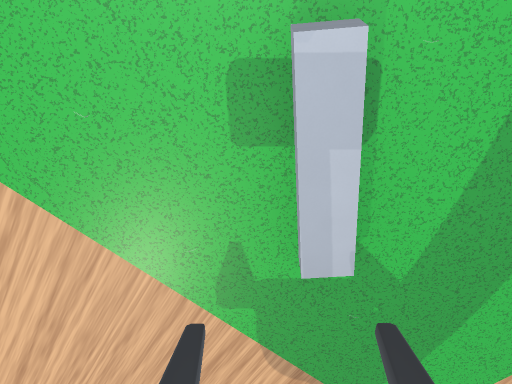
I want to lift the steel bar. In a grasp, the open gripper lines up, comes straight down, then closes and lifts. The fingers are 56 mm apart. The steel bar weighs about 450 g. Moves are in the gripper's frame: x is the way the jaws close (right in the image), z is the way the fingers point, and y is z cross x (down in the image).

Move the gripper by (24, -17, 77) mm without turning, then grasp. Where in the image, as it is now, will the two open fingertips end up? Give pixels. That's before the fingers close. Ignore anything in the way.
(272, 169) and (392, 168)

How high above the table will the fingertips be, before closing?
10 mm

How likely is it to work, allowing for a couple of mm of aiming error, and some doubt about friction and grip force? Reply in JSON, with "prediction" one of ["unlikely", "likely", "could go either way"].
{"prediction": "likely"}

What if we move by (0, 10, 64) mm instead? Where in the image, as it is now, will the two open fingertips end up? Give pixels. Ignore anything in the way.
(221, 234) and (339, 234)

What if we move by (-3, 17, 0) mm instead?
(200, 362) and (359, 361)

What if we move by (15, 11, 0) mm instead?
(251, 350) and (415, 349)

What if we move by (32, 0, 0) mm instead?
(303, 328) and (474, 328)

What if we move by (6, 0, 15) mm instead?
(226, 294) and (382, 293)

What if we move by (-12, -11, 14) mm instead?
(171, 275) and (334, 274)

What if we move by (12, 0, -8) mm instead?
(239, 348) and (419, 348)
